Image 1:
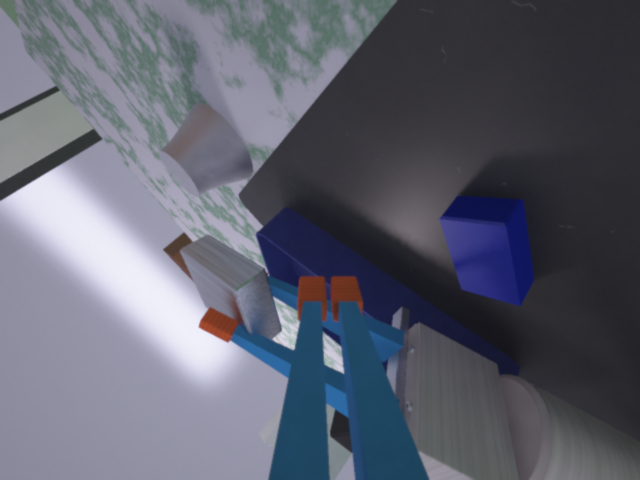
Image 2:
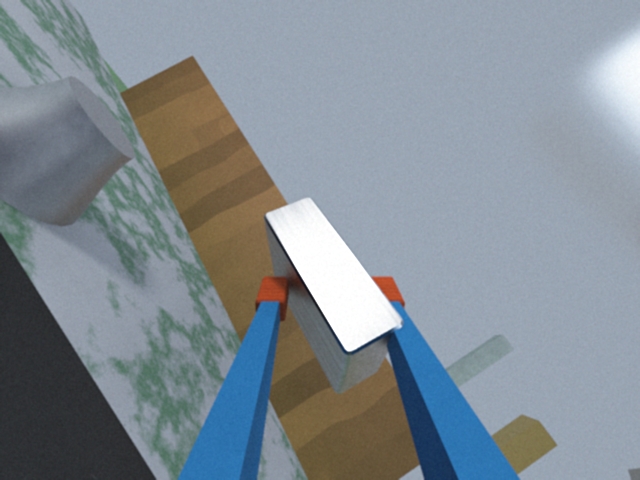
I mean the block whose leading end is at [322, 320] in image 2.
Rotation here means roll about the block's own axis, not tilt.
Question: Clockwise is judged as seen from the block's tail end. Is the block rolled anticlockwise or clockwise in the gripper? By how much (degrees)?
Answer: 28.4 degrees anticlockwise
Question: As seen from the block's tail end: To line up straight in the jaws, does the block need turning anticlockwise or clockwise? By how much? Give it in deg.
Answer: 28.4 degrees clockwise
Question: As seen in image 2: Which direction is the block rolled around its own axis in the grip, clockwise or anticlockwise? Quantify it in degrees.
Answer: 28.4 degrees anticlockwise
